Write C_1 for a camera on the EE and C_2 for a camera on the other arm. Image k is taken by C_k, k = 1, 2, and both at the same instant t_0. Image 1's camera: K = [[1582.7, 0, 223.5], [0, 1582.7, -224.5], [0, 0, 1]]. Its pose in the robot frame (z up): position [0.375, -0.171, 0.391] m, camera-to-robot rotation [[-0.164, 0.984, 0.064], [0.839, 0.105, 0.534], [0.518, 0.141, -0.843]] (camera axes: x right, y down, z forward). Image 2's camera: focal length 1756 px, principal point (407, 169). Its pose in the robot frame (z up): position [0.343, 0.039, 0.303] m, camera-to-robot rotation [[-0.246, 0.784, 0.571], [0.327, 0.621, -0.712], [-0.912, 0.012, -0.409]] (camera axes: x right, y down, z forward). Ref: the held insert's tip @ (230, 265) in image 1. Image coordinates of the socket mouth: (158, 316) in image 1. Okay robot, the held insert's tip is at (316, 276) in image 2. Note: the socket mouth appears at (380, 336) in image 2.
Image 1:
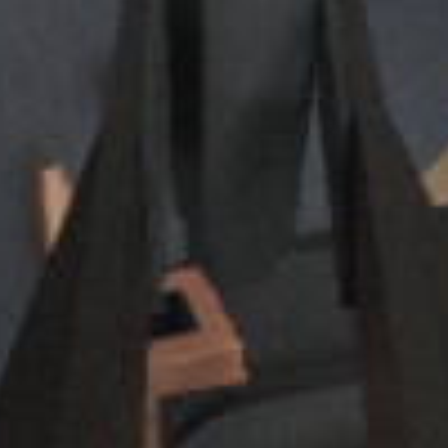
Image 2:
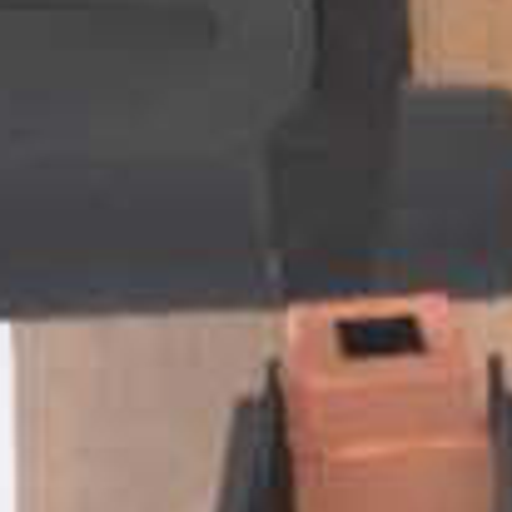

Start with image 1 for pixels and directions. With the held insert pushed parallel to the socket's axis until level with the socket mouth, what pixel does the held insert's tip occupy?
(231, 339)
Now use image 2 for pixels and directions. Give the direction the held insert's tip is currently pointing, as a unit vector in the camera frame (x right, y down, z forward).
[-0.03, 0.90, 0.44]
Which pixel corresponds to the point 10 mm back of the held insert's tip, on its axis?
(316, 175)
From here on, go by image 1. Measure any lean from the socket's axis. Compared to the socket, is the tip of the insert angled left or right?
Left.
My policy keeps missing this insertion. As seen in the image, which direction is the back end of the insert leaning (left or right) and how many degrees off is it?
Right, 3 degrees
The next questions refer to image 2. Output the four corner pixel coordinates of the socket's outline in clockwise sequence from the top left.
(331, 319), (416, 312), (431, 354), (342, 361)
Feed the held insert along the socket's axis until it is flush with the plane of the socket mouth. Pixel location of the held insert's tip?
(319, 378)
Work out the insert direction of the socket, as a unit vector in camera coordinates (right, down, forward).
[0.00, 0.92, 0.40]
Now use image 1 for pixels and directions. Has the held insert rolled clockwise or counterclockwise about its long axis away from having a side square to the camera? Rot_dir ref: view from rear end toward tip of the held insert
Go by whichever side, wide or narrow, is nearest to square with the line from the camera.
Counterclockwise
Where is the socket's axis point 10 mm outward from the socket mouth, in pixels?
(156, 245)
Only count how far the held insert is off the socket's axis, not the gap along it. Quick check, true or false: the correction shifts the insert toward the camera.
False
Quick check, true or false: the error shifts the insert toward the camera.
True
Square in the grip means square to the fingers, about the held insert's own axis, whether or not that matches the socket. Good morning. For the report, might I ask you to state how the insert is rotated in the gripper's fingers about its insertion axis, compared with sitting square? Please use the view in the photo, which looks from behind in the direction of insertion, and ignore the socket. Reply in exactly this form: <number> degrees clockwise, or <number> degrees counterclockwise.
22 degrees counterclockwise
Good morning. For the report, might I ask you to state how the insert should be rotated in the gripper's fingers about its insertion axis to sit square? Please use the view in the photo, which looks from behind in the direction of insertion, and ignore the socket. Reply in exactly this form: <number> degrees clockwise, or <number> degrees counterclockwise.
22 degrees clockwise
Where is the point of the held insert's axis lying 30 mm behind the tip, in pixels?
(241, 28)
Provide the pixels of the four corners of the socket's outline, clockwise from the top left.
(115, 302), (181, 287), (202, 331), (133, 346)
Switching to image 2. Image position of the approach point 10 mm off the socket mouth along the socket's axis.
(379, 241)
